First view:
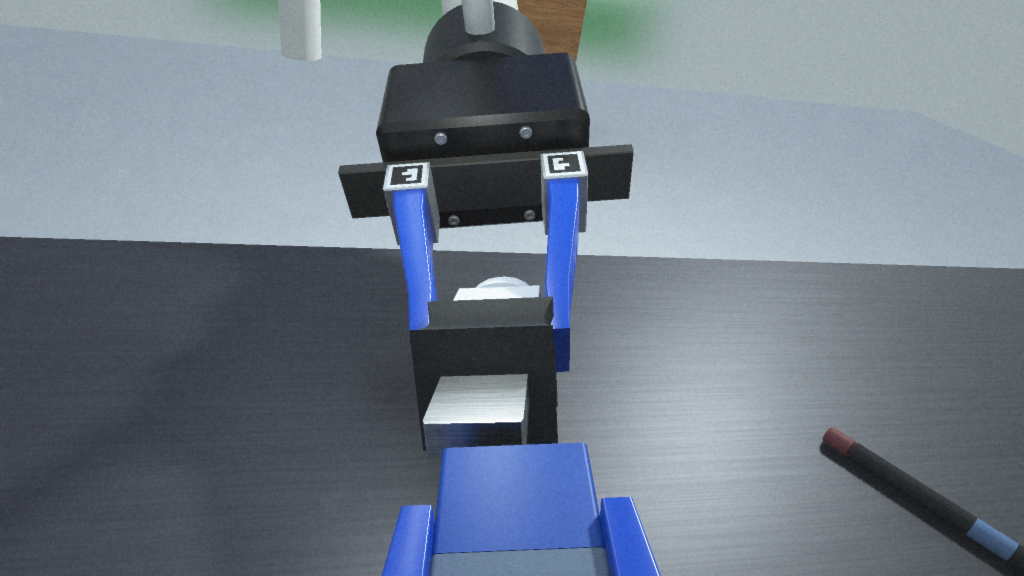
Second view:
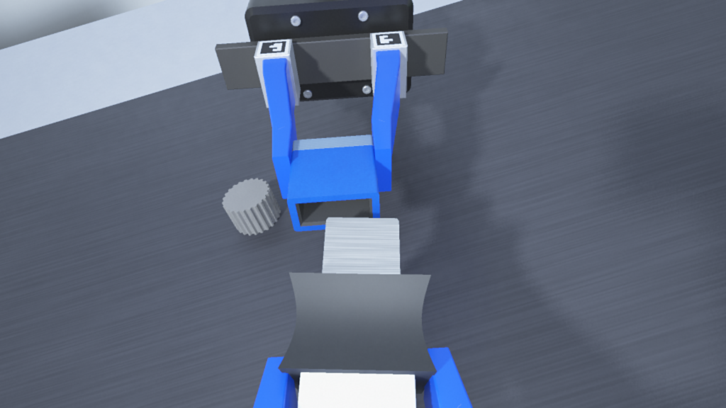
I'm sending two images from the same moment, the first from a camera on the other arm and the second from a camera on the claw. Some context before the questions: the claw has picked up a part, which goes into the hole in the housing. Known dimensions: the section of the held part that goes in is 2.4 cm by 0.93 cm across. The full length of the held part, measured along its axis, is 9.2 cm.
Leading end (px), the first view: (473, 439)
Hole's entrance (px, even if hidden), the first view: (515, 473)
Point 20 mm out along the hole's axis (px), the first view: (513, 414)
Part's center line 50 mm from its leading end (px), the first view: (493, 355)
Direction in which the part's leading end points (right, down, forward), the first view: [-0.07, 0.29, -0.95]
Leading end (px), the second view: (362, 224)
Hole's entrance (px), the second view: (335, 212)
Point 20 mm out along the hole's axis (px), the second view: (335, 257)
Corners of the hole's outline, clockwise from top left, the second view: (298, 205), (369, 200), (370, 219), (302, 224)
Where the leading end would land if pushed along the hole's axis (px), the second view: (361, 205)
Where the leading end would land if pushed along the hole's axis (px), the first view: (472, 467)
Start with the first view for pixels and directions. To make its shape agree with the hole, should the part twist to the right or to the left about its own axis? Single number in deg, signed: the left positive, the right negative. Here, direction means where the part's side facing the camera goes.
-2
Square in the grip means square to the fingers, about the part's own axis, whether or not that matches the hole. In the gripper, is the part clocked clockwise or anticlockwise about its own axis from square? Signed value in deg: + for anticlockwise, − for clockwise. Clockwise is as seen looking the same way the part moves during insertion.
1
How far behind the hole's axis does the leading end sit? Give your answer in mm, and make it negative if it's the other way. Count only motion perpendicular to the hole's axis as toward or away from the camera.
-2.1
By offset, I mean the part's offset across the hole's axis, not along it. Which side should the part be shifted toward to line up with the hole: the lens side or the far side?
the far side
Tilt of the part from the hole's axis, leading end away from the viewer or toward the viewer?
Toward
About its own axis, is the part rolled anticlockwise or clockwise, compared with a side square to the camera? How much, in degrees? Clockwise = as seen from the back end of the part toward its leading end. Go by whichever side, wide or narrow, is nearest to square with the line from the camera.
Clockwise, 16°
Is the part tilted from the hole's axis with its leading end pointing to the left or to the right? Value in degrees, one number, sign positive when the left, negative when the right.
5
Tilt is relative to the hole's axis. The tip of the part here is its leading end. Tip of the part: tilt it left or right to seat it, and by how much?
Right by 5°
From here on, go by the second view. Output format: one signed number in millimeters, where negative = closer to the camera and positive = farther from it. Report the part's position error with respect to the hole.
-3.1
